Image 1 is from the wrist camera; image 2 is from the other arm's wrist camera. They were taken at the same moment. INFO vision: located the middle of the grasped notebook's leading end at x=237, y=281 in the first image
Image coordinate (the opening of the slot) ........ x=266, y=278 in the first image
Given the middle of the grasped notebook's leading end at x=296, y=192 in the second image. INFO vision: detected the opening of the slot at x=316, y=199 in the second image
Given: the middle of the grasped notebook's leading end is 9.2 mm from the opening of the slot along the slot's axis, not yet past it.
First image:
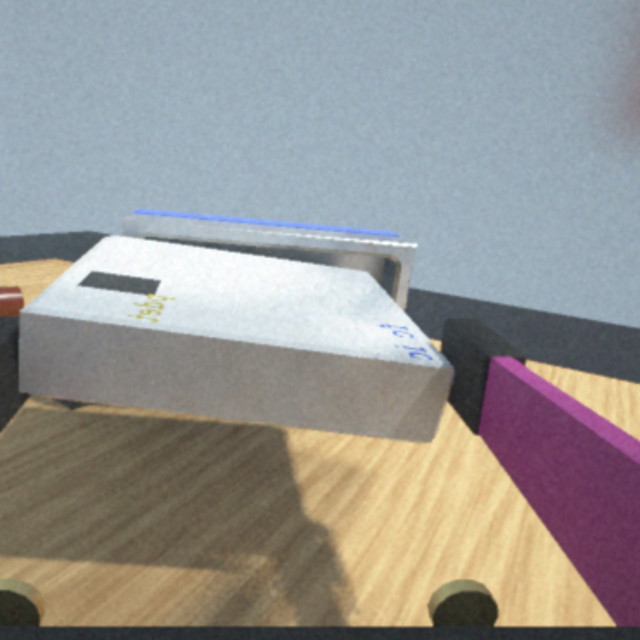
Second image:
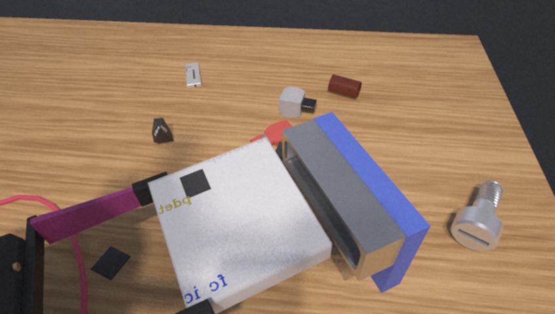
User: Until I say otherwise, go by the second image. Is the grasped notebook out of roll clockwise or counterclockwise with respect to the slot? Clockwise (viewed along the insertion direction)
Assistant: clockwise
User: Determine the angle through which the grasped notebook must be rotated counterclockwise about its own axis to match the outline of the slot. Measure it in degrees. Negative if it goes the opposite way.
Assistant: 3
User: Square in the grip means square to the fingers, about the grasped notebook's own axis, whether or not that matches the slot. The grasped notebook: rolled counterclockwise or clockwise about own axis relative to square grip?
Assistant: clockwise
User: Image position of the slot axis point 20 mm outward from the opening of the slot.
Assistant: x=288, y=210
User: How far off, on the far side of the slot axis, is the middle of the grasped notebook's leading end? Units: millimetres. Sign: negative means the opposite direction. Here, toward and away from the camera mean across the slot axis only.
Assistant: 5.8
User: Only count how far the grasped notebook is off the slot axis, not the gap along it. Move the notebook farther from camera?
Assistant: No
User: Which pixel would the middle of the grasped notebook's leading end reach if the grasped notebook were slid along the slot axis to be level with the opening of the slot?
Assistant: x=309, y=187
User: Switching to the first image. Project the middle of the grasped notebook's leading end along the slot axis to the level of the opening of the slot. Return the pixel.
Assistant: x=236, y=276
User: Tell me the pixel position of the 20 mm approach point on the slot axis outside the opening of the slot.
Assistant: x=269, y=290
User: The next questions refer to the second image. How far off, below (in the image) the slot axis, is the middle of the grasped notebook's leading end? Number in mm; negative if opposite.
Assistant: -8.6
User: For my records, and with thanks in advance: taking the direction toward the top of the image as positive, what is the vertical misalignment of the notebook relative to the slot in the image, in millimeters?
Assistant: +8.6 mm
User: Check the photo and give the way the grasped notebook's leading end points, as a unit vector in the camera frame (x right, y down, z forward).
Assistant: [0.90, -0.37, 0.23]
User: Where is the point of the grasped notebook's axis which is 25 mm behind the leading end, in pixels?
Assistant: x=260, y=208
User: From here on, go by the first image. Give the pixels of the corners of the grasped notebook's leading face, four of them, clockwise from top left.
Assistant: x=107, y=237, x=370, y=274, x=358, y=323, x=104, y=288
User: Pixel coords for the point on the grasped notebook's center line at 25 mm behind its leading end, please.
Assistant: x=237, y=302
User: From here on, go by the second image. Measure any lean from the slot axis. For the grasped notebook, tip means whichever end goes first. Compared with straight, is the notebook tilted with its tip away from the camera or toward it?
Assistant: It's tilted with its tip toward the camera.
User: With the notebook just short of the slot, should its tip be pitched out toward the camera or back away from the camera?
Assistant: Back away from the camera
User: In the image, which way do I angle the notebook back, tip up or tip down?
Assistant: Tip down
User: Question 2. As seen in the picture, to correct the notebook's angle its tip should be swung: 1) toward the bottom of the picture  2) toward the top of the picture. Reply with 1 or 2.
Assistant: 1
